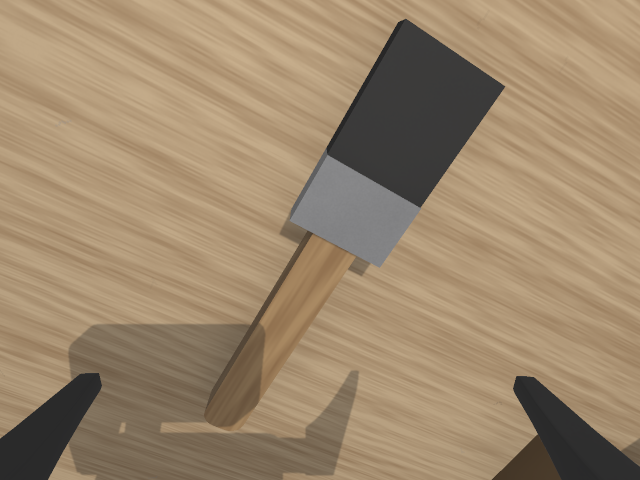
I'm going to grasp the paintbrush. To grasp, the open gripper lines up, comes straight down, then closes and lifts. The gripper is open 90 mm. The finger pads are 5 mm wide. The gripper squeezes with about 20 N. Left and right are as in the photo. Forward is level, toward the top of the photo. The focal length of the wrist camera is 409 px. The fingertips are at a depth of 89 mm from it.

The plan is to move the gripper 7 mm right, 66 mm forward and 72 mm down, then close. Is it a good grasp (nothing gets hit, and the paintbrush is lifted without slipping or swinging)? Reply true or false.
false

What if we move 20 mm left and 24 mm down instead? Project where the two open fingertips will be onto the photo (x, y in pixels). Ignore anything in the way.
(66, 317) and (401, 321)

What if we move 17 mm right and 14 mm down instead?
(195, 339) and (555, 342)
